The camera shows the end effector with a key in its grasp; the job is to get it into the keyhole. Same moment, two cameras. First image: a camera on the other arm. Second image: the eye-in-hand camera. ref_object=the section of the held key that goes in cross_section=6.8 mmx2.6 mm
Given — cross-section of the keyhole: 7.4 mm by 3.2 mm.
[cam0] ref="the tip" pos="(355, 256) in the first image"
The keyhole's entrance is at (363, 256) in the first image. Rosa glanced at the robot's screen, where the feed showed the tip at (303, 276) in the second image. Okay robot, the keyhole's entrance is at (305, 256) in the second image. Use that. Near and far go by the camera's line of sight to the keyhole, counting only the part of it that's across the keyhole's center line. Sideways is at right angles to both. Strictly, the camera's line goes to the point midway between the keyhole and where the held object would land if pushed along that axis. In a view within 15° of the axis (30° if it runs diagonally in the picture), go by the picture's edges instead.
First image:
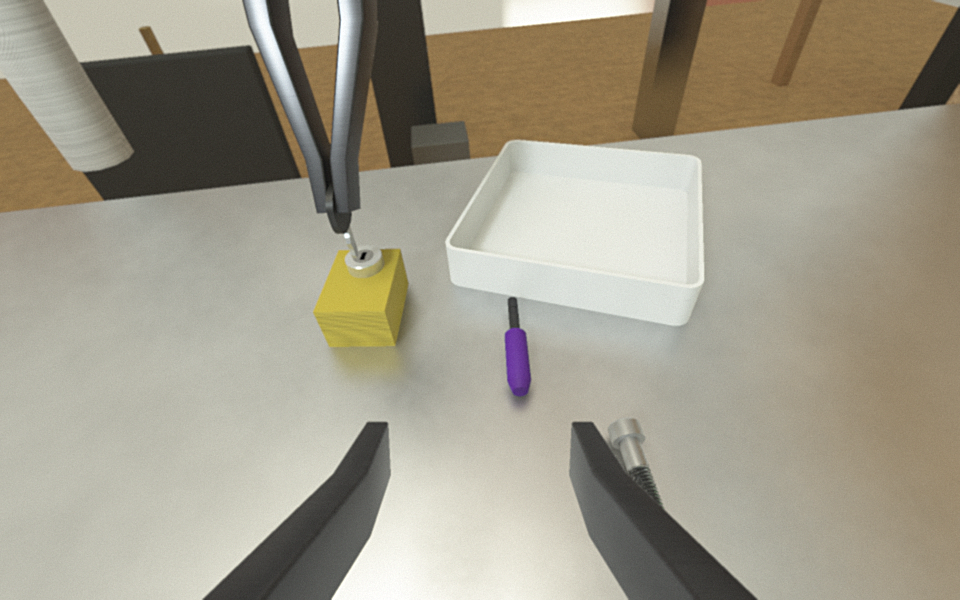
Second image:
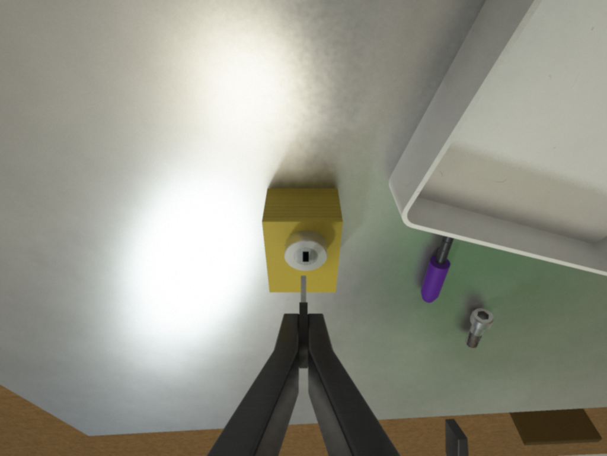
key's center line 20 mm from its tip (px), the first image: (346, 228)
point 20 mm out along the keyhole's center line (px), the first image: (354, 229)
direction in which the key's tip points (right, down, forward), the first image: [0.06, 0.71, 0.70]
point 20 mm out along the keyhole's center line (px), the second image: (305, 286)
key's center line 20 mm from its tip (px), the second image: (303, 308)
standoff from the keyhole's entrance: 6.3 mm
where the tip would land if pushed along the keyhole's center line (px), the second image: (303, 267)
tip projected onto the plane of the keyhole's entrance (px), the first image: (358, 265)
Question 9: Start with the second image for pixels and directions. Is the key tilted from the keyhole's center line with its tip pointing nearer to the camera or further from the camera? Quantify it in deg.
0°
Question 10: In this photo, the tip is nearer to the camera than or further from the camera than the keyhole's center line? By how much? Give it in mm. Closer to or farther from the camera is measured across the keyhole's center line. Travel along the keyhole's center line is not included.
further, 8.4 mm
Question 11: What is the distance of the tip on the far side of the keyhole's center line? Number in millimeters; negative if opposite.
8.4
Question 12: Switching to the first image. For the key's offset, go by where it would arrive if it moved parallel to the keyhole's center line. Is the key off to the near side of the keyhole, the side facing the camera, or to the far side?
near
